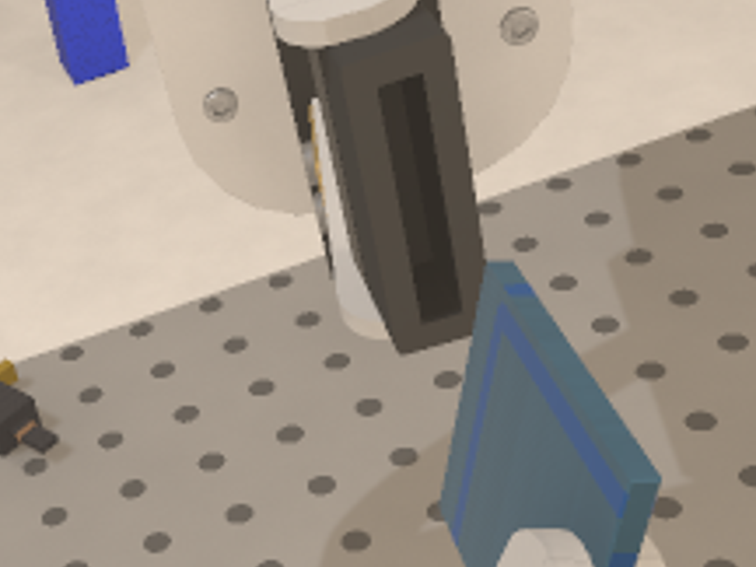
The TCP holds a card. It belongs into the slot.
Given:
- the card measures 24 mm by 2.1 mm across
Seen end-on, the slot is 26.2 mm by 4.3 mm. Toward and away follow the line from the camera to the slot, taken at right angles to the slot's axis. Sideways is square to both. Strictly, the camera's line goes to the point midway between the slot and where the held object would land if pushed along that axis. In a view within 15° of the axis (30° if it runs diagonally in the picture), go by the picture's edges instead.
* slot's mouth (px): (422, 205)
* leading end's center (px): (472, 389)
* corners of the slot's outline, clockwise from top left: (376, 87), (422, 72), (463, 312), (421, 325)
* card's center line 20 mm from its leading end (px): (546, 525)
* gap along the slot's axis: 27 mm
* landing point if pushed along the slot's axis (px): (400, 254)
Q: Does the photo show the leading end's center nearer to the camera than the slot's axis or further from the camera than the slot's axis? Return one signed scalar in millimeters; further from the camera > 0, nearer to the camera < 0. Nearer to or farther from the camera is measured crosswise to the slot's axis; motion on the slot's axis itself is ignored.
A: +3
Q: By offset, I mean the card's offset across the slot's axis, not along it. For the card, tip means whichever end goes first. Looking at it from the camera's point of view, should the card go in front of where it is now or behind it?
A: front
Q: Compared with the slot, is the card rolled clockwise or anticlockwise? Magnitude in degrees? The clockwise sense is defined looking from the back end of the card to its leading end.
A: clockwise, 18°
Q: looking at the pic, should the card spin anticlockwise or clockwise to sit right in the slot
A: anticlockwise
